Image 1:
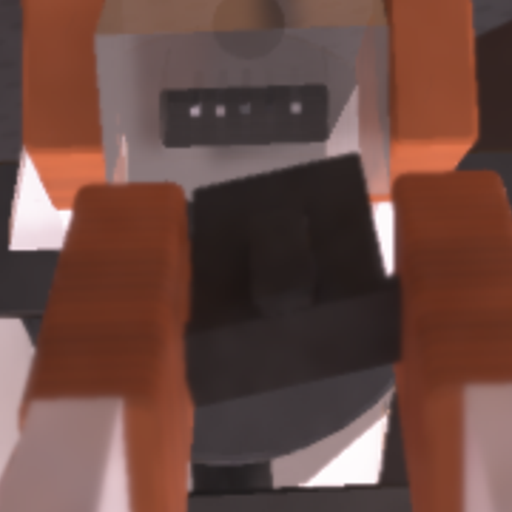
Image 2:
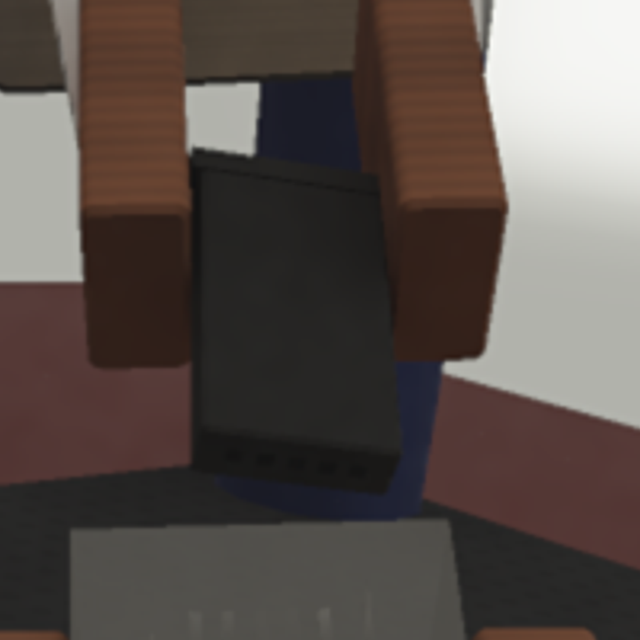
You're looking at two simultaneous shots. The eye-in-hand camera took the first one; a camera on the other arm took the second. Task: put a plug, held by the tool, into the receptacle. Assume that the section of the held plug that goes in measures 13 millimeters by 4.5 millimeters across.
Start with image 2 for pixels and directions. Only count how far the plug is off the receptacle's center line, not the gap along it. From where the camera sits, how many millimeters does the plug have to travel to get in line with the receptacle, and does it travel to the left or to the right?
3.0 mm, to the left

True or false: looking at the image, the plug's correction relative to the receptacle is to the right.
False

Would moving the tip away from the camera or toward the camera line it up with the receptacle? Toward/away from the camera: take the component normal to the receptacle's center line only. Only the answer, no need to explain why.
Away
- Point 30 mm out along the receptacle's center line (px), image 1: [238, 281]
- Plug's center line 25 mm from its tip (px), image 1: [296, 339]
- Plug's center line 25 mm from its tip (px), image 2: [285, 200]
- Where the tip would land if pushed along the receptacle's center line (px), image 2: [303, 557]
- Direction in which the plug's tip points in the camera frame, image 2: [0.02, 0.78, -0.62]
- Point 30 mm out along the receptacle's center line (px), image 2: [237, 256]
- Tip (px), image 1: [281, 195]

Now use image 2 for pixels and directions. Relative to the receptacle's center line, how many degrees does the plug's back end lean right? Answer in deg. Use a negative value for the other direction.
2

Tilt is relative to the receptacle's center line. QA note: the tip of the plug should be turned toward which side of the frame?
Right
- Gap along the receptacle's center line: 7.4 mm
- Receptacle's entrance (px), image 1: [245, 116]
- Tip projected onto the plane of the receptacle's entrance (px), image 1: [281, 159]
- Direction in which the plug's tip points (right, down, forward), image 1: [-0.04, -0.35, 0.94]

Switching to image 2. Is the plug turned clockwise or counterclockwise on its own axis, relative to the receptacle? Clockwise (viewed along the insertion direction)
Counterclockwise

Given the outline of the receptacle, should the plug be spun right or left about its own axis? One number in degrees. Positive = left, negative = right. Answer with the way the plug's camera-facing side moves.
11
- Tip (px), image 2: [296, 464]

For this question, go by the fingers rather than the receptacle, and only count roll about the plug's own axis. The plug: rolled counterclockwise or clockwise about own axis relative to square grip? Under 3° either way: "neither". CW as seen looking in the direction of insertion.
Counterclockwise
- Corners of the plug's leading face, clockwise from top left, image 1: [190, 187], [358, 149], [371, 203], [205, 241]

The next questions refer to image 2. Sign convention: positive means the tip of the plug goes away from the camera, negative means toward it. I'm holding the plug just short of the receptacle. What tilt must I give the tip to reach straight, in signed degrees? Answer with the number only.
2
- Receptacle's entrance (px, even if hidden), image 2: [258, 594]

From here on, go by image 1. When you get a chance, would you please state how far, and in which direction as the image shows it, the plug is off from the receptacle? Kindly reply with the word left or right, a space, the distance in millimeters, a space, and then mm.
right 2.9 mm
